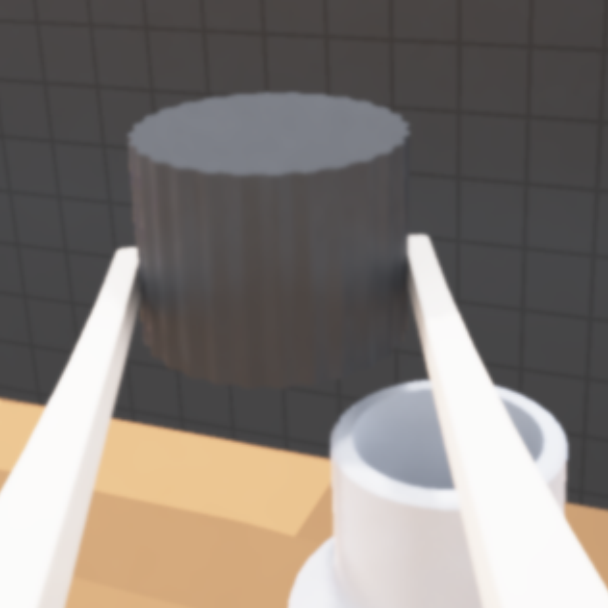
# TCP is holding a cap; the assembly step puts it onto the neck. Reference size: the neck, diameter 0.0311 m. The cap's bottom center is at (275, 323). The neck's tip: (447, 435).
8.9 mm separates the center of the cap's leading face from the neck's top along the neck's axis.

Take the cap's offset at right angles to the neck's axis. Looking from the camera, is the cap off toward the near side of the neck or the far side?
Far side
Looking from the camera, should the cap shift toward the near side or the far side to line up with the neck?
Near side
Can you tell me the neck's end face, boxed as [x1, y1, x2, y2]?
[335, 380, 561, 501]
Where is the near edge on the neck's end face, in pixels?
(457, 501)
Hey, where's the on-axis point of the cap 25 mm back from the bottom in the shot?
(270, 158)
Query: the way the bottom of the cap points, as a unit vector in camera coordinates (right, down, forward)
[0.02, 0.93, 0.36]
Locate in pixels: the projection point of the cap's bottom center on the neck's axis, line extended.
(447, 376)
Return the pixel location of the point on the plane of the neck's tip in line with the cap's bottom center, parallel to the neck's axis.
(278, 377)
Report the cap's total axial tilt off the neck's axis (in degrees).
1°
